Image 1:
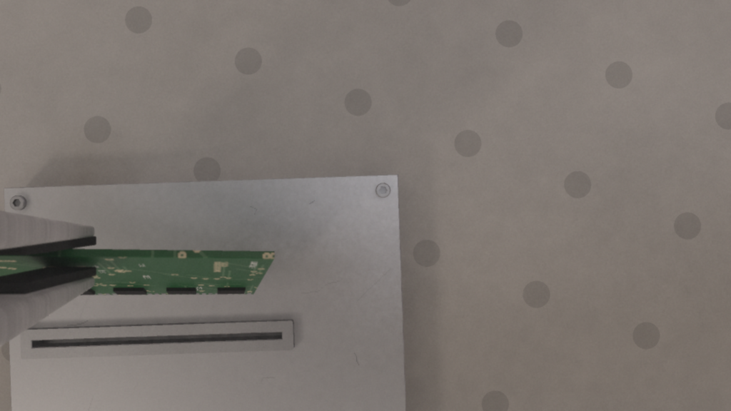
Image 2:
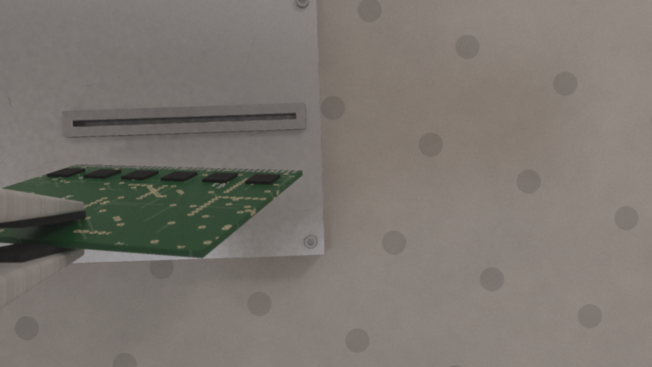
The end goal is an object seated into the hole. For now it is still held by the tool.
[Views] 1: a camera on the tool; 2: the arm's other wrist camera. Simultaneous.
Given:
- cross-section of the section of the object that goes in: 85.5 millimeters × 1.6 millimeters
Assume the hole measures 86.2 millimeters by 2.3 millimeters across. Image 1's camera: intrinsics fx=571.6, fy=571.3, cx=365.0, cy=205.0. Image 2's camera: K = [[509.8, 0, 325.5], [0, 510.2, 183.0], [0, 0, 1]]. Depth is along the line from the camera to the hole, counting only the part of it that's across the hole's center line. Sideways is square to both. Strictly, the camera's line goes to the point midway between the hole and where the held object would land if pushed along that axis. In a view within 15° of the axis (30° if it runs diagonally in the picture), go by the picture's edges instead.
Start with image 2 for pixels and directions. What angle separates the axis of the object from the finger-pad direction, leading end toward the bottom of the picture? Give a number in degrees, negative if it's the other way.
-15

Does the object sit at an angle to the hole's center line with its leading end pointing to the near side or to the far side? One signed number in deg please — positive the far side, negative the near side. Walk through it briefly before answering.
Leading end at [183, 169]
50 mm back along its center line: [82, 215]
If it were straight, that would be at [127, 163]
The difference has a component of 34.0 px to the far side
At about 4.02 px/mm, that's 34.0 / 4.02 = 8.5 mm
Its tail end leans asin(8.5 / 50) = 10° that way, so its leading end points to the near side
Answer: -10

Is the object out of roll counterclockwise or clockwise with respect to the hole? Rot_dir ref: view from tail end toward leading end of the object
Clockwise

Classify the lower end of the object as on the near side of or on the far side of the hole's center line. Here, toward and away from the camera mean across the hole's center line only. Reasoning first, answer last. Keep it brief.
Image 2: leading end at [183, 169], hole at [183, 119]
Image 1: leading end at [111, 292], hole at [156, 340]
Let g be the gap along the axis, d the offset away from image 2's camera, and s the offset downward in image 2
s ≈ 17.3 mm
In image 2 it looks -6.6 mm out along the axis: 0.29 g + 0.95 d - 0.14 s = -6.6
In image 1 it looks 3.4 mm out along the axis: 0.4 g - 0.61 d - 0.69 s = 3.4
Solving: g = 21.6 mm, d = -11.0 mm
Answer: Near side

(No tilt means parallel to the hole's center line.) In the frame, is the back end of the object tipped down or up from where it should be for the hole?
down

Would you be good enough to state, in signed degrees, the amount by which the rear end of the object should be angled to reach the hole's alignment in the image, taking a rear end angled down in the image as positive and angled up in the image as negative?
-18°

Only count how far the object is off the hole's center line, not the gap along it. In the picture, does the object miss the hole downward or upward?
It misses downward in the picture.
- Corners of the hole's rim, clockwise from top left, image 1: [35, 340], [277, 332], [278, 339], [35, 347]
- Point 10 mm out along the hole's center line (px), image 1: [145, 347]
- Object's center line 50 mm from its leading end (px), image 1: [74, 267]
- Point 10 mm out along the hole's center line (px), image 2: [176, 116]
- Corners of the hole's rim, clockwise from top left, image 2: [75, 120], [291, 113], [292, 119], [75, 126]
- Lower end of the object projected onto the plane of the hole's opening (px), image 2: [199, 170]
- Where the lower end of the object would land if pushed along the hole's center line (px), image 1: [139, 282]
